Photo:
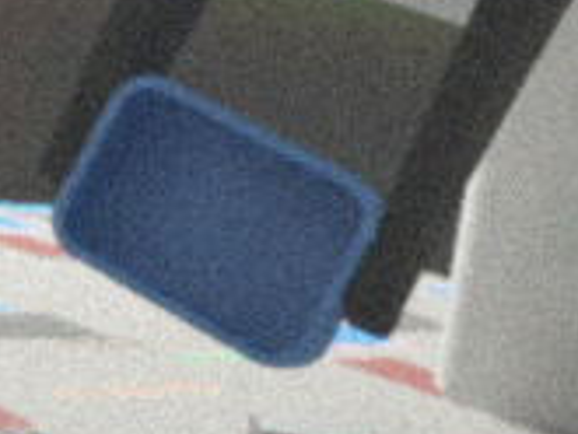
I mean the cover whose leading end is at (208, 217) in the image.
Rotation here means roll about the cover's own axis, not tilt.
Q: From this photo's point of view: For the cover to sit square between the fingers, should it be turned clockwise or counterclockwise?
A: counterclockwise
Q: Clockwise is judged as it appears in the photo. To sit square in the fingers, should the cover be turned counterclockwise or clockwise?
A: counterclockwise
